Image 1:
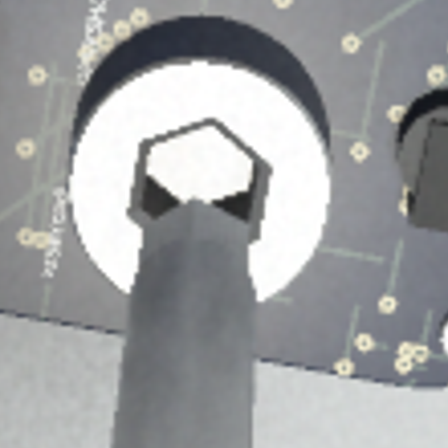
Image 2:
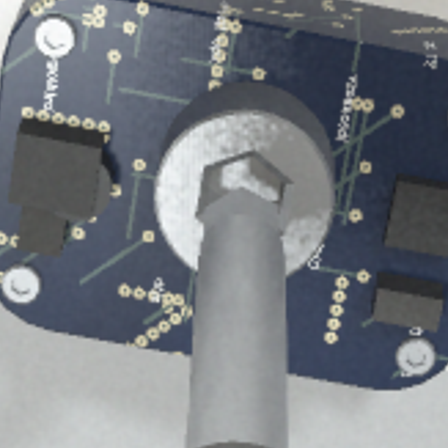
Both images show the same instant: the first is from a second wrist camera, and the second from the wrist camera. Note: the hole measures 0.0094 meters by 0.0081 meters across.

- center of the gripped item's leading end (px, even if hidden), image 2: [242, 225]
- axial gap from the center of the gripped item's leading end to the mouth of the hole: 11.4 mm
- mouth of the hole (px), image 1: [199, 191]
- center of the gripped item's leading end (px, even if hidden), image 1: [197, 254]
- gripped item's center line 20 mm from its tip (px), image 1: [189, 349]
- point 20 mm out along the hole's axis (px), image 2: [240, 260]
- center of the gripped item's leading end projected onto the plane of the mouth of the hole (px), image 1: [198, 204]
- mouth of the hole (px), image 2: [244, 200]
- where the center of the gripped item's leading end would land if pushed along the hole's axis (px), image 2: [245, 192]

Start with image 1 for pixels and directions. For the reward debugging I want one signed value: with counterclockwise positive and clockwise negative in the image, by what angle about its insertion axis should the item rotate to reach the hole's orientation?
-12°

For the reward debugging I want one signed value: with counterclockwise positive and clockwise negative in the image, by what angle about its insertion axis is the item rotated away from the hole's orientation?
12°
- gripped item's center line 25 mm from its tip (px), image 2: [240, 308]

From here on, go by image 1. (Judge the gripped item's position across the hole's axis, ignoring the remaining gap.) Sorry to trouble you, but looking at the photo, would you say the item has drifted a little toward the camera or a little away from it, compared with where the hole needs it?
away

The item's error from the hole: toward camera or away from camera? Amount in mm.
Away from camera, 0.9 mm.

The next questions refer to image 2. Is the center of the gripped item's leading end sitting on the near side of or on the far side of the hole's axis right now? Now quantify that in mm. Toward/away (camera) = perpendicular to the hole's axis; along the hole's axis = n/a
0.9 mm to the near side

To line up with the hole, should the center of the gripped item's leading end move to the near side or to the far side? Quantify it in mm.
0.9 mm to the far side

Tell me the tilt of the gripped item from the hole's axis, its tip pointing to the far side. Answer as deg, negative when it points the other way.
0
